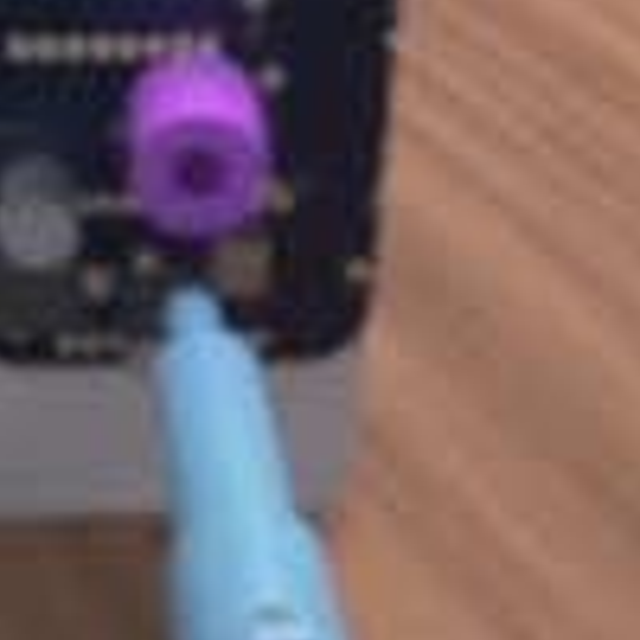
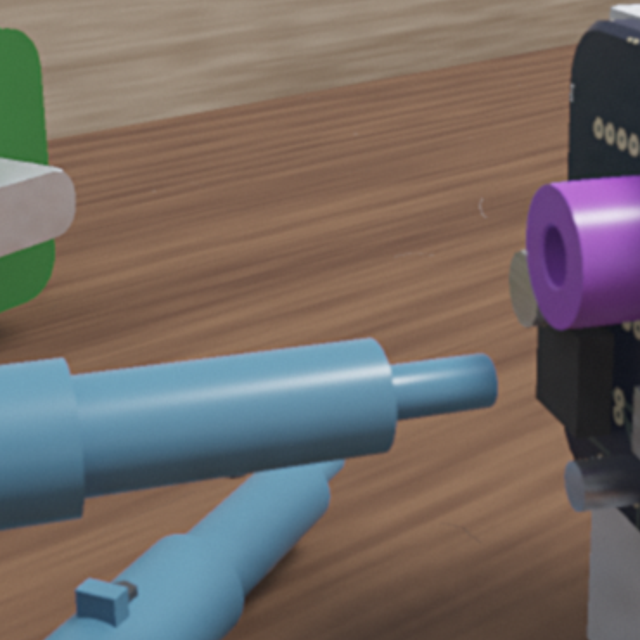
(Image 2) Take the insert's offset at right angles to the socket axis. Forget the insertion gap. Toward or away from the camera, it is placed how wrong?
Too far away from the camera

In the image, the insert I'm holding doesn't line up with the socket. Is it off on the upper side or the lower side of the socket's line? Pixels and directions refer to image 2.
lower

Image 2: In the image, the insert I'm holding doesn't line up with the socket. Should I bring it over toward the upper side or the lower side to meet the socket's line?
upper

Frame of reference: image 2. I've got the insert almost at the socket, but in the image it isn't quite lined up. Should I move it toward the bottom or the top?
top

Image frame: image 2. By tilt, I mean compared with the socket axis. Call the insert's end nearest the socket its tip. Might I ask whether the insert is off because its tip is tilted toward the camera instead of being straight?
No

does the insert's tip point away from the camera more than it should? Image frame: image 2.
yes

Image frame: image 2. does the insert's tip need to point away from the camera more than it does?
no
